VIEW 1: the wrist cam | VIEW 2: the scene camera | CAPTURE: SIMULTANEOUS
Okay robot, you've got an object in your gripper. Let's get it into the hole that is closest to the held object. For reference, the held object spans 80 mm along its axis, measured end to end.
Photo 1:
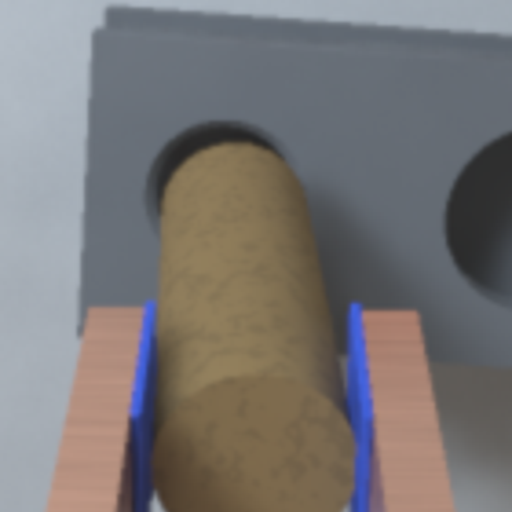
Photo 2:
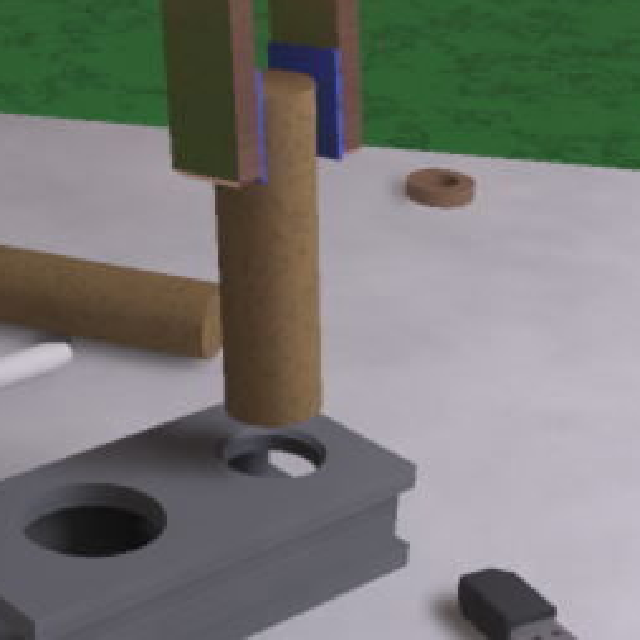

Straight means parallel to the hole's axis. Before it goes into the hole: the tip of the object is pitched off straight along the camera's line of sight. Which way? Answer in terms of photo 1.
Toward the lens
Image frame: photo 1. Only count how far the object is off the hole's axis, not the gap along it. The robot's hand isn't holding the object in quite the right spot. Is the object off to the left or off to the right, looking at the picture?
It's off to the right.
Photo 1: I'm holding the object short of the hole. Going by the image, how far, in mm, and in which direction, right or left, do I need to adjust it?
1.8 mm, left
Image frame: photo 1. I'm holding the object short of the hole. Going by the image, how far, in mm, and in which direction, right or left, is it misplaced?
1.8 mm, right
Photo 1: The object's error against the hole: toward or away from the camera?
Toward
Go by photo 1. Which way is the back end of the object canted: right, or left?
It's canted right.
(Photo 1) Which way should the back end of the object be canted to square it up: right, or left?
It should be canted left.
